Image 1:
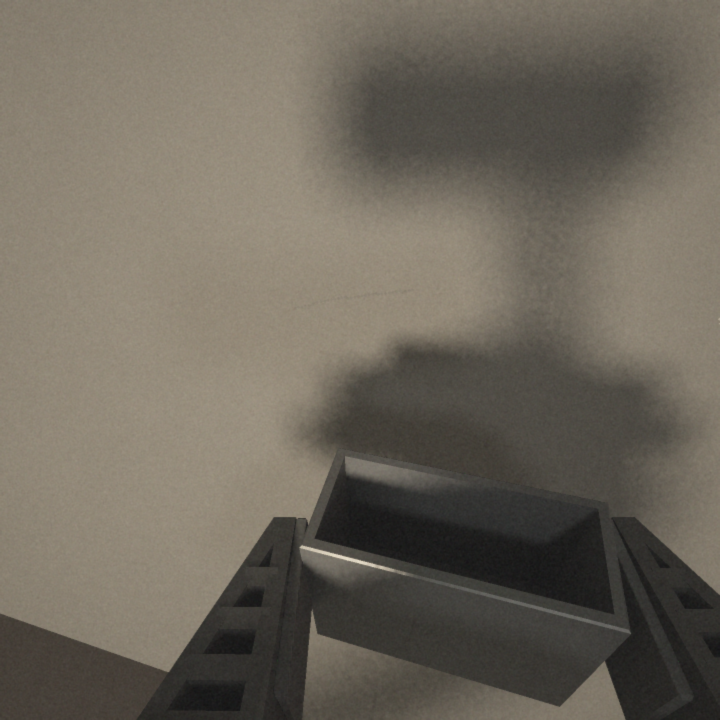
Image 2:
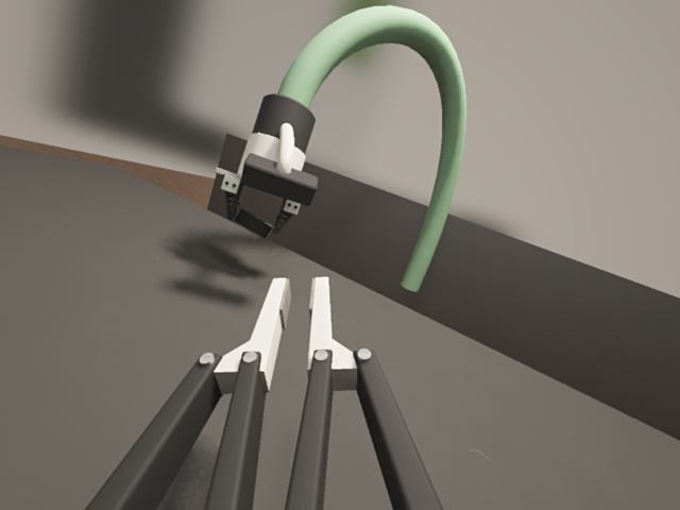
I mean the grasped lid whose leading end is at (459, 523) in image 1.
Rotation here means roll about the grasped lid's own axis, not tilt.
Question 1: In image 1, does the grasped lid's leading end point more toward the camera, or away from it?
Toward

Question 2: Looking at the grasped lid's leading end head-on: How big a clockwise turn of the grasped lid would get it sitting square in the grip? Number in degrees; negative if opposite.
-15
